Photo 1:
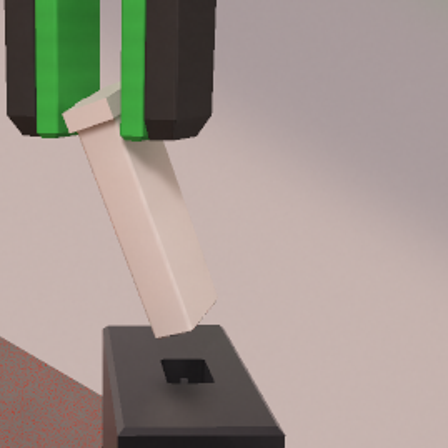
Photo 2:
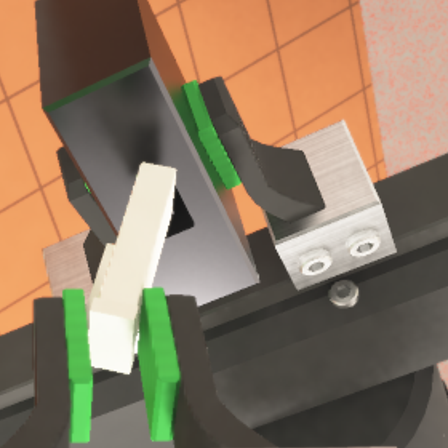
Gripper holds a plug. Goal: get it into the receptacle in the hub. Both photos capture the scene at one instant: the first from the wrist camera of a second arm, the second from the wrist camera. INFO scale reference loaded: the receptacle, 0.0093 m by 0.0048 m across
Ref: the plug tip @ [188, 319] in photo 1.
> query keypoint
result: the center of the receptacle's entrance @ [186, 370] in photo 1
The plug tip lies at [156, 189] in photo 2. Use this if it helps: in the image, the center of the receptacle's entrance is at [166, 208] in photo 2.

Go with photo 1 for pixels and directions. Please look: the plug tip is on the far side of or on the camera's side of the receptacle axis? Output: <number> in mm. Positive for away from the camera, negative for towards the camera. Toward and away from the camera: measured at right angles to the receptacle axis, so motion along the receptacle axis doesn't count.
6
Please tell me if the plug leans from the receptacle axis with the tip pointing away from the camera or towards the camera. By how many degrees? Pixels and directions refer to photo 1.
away, 5°
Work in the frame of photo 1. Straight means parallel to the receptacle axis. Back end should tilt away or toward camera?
away
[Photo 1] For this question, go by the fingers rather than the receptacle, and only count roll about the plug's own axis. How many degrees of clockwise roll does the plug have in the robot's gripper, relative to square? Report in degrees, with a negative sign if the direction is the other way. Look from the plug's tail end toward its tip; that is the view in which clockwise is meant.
-2
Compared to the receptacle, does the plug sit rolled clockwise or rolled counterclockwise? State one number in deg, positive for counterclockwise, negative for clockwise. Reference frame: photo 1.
-28
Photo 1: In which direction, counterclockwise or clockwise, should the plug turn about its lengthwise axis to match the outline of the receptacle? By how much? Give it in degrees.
counterclockwise, 28°
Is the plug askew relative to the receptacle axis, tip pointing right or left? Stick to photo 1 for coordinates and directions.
right
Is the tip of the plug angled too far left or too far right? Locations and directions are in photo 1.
Too far right
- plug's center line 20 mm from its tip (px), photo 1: [123, 140]
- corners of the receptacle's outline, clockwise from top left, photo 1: [159, 359], [204, 358], [215, 383], [167, 383]
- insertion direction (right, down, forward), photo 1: [0.00, 0.94, 0.35]
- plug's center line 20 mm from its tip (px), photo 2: [120, 309]
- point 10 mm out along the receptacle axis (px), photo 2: [176, 253]
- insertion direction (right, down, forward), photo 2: [-0.03, -0.66, 0.75]
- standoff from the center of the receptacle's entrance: 4 mm
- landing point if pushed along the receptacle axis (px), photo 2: [153, 171]
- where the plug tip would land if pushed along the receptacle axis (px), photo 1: [186, 355]
